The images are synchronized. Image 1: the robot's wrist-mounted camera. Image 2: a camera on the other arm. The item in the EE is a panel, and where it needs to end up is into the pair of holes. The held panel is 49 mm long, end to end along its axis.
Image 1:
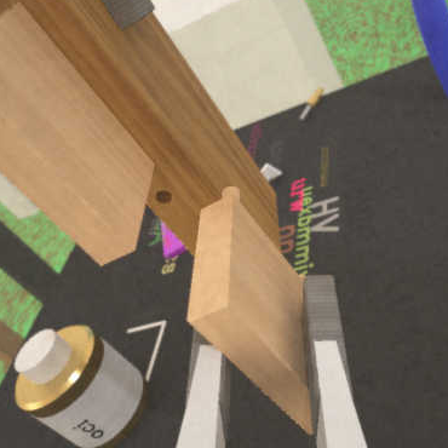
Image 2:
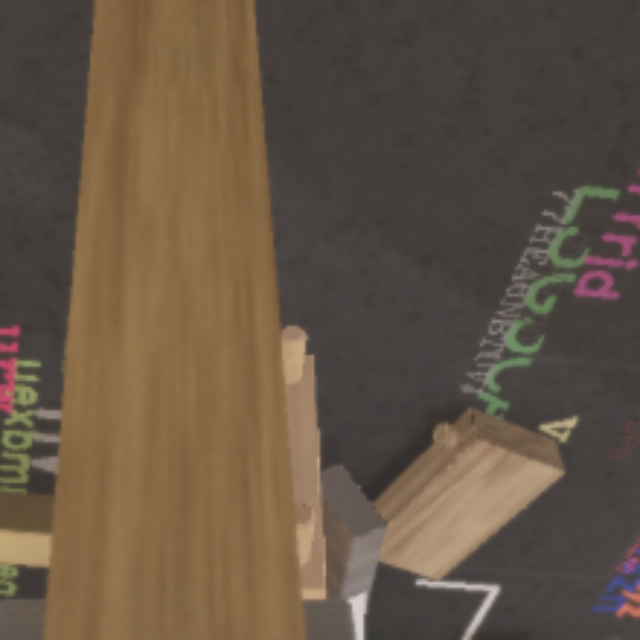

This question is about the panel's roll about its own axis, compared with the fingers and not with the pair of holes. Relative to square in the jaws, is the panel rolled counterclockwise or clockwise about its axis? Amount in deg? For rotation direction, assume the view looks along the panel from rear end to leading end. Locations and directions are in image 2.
Counterclockwise, 30°
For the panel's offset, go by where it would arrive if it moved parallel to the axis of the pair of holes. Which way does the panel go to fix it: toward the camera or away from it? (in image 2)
Toward the camera, 3 mm.
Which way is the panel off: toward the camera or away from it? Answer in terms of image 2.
Away from the camera, 3 mm.
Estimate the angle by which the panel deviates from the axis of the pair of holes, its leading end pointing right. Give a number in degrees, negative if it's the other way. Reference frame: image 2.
1
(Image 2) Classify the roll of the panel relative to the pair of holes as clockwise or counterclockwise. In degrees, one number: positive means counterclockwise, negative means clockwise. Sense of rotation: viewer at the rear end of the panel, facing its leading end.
2
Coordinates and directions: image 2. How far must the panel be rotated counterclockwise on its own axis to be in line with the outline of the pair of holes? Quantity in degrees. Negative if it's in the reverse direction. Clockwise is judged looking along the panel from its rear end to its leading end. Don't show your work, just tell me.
-2
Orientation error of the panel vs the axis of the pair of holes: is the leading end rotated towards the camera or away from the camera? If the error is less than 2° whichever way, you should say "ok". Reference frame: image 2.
ok
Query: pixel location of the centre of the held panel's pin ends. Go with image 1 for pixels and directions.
(268, 238)
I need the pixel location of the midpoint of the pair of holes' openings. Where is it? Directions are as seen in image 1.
(200, 239)
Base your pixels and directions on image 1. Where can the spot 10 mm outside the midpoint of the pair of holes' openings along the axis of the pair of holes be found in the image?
(198, 260)
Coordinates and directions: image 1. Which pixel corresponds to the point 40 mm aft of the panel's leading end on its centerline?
(272, 347)
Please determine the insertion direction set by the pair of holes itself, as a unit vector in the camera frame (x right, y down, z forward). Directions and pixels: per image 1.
[-0.06, -0.61, 0.79]
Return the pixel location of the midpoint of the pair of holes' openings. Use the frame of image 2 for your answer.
(147, 372)
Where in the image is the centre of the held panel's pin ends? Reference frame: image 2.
(296, 417)
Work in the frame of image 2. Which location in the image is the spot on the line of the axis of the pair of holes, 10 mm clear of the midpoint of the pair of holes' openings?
(148, 415)
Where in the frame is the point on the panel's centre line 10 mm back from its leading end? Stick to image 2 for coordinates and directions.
(291, 457)
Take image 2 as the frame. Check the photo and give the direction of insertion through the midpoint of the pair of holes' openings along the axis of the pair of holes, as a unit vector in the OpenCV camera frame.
[0.00, -0.66, -0.75]
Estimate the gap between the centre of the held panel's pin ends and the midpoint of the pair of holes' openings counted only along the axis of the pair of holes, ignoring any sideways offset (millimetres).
12 mm
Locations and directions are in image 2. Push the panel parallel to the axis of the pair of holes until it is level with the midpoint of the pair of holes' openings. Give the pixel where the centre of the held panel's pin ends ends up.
(301, 366)
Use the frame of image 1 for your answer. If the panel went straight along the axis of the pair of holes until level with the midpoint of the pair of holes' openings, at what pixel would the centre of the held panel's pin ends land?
(266, 213)
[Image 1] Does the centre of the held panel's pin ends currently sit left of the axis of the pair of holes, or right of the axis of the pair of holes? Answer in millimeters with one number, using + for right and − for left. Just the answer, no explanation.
22
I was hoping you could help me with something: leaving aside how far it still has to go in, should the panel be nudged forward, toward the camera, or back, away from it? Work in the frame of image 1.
back
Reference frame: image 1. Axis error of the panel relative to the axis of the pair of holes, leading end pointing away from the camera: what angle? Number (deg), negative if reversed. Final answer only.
1
